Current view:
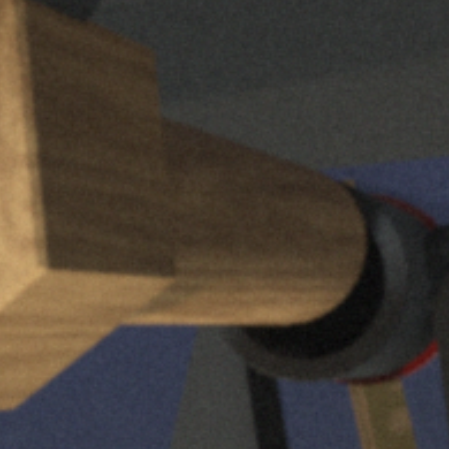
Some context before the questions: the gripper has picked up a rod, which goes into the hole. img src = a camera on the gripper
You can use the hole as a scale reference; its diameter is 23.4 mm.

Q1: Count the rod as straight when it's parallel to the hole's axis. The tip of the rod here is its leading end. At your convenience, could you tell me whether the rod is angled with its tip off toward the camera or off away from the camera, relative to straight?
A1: Toward

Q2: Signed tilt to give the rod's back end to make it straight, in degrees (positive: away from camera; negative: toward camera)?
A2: -2.0°

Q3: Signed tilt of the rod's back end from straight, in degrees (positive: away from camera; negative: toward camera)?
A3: +2.0°

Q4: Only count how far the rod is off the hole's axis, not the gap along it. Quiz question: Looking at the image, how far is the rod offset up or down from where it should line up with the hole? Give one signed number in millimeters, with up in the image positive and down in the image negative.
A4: +4 mm

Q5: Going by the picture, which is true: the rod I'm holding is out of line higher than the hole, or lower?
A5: higher

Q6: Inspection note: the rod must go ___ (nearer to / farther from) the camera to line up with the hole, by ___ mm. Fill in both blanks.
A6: Nearer to, 3 mm
